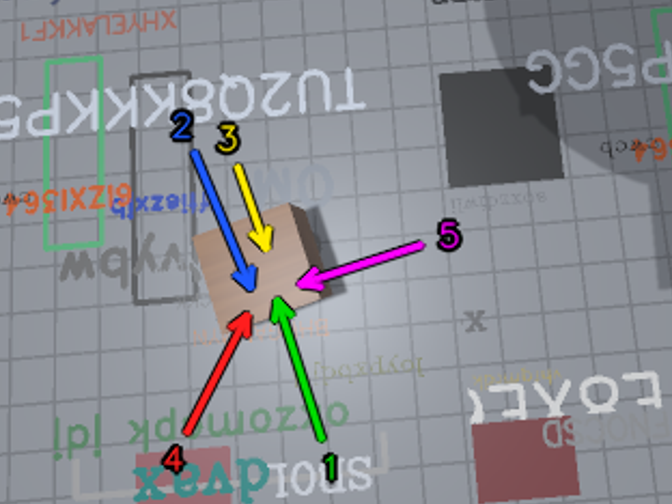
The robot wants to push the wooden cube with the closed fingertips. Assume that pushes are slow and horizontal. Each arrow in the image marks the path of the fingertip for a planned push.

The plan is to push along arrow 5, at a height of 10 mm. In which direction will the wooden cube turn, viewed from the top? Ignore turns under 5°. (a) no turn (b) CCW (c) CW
c
